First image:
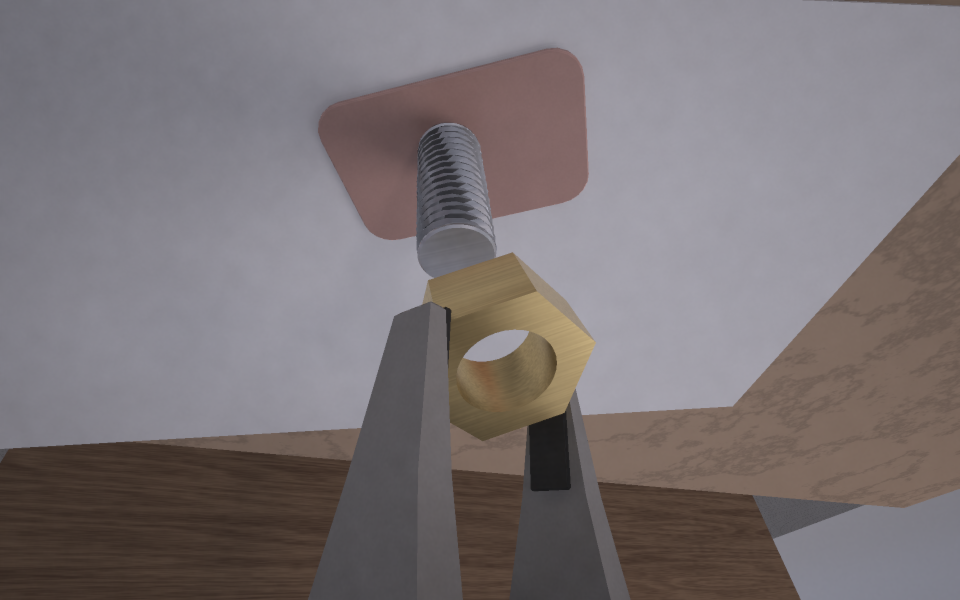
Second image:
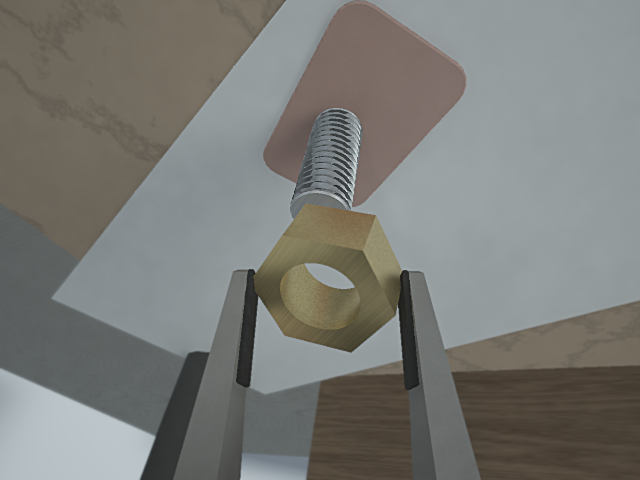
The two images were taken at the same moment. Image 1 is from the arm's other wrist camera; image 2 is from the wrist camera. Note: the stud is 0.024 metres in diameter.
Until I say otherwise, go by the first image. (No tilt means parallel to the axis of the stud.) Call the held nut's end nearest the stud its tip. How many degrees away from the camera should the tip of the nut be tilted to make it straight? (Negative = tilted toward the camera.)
-17°

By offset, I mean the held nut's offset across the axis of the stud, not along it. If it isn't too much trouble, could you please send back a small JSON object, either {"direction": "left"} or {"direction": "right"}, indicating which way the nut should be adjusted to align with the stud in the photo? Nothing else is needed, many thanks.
{"direction": "left"}

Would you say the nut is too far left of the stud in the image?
No

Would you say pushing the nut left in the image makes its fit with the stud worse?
No

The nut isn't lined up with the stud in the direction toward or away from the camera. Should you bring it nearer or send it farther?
Nearer

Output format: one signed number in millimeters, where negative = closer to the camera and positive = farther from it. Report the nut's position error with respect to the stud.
6.3

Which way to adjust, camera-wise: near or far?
Near.

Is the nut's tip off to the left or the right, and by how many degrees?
The left, 8°
